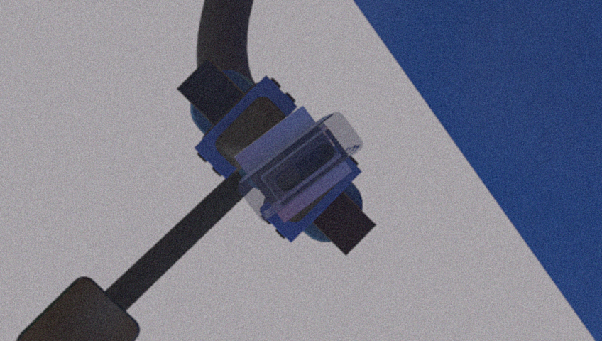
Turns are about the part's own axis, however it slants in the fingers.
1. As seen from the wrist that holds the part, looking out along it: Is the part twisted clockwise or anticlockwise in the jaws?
Anticlockwise
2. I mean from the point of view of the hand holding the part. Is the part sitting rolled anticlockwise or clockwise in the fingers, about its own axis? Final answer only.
Anticlockwise
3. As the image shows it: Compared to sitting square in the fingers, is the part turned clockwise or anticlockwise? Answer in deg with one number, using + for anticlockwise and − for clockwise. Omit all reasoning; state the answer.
-8
